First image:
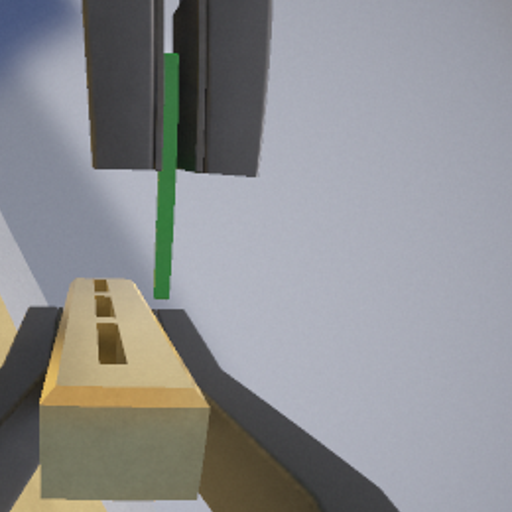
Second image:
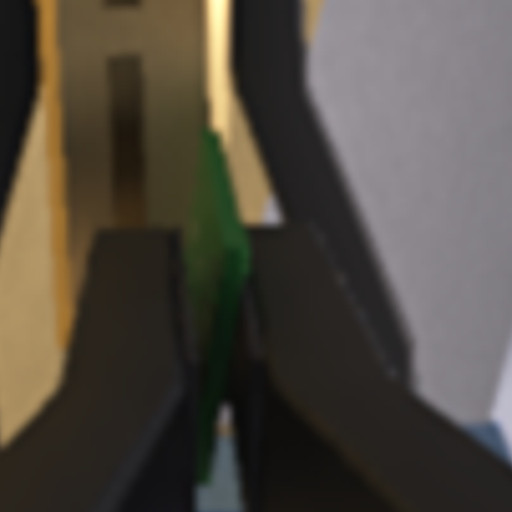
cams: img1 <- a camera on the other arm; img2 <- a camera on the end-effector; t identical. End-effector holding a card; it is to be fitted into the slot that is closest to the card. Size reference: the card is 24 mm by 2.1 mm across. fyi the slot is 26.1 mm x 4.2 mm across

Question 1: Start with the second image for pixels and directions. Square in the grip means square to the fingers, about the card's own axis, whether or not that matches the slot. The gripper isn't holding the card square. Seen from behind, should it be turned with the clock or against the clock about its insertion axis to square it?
It should be turned against the clock.
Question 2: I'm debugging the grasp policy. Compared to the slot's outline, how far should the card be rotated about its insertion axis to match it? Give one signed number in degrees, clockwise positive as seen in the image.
-8°
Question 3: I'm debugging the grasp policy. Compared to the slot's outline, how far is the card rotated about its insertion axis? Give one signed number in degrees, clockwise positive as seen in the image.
8°
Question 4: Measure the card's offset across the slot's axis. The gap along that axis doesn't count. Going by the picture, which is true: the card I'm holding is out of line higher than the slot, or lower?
lower
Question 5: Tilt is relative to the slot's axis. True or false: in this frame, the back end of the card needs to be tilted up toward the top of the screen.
True
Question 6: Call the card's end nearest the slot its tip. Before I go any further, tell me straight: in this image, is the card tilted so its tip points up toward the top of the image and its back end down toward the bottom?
Yes
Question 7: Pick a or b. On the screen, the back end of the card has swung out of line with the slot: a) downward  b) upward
a
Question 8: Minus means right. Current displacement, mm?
-7.5 mm
